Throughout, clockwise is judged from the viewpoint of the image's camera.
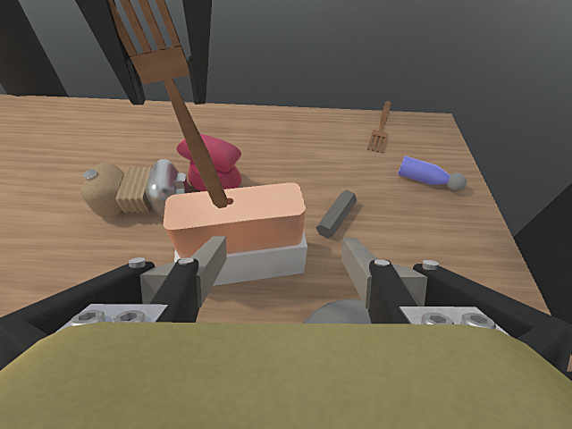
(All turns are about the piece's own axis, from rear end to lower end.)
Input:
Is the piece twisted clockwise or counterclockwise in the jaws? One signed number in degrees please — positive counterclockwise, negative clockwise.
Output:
1
